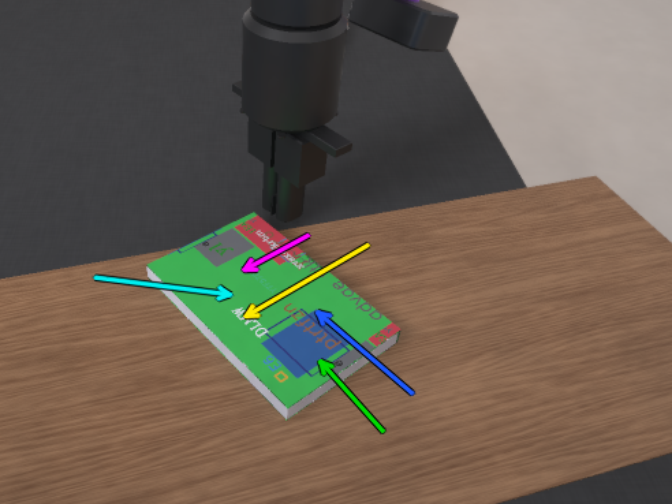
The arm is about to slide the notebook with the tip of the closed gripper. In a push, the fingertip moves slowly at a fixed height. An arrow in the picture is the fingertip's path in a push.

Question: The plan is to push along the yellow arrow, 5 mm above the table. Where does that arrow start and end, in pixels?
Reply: From [367, 245] to [246, 316]

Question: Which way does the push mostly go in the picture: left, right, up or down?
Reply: left

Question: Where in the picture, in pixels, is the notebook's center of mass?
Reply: [267, 302]

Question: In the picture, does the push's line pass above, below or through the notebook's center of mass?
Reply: Through it

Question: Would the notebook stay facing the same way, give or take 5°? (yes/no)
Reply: yes
